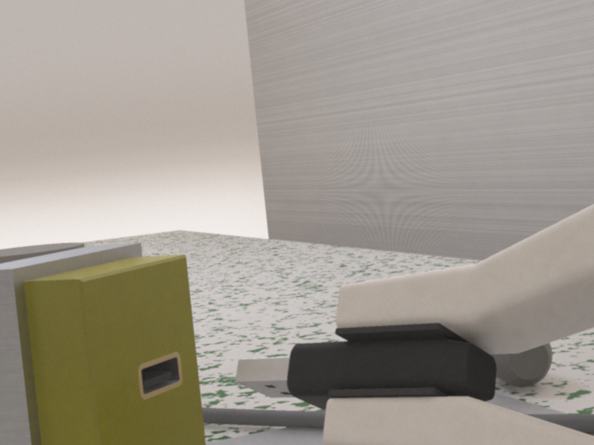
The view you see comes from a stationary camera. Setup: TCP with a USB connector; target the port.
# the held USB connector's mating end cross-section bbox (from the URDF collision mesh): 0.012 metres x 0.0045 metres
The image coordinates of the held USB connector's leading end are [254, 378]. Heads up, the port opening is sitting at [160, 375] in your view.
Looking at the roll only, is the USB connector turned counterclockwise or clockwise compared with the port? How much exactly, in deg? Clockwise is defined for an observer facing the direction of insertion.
27 degrees clockwise

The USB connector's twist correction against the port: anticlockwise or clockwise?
The twist correction is anticlockwise.

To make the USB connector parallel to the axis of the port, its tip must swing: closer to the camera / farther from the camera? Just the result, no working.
closer

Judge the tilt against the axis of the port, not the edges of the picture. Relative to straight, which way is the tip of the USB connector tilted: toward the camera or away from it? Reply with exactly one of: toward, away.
away

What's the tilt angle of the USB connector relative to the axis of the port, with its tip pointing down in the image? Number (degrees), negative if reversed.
1

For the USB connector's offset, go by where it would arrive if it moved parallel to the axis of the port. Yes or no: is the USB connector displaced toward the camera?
No

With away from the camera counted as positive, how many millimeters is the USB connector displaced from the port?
0.7 mm

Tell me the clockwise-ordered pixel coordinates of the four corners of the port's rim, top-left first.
[140, 369], [177, 356], [179, 380], [143, 394]

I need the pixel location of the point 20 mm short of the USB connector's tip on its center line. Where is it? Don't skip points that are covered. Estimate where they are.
[346, 375]

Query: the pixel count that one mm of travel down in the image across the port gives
5.2

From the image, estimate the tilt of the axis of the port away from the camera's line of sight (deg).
55

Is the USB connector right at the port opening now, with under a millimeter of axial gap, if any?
no

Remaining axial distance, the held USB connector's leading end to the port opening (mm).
20.7 mm

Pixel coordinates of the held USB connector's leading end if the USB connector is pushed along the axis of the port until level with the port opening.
[162, 378]

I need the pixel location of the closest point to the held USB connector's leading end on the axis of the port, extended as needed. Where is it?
[252, 375]
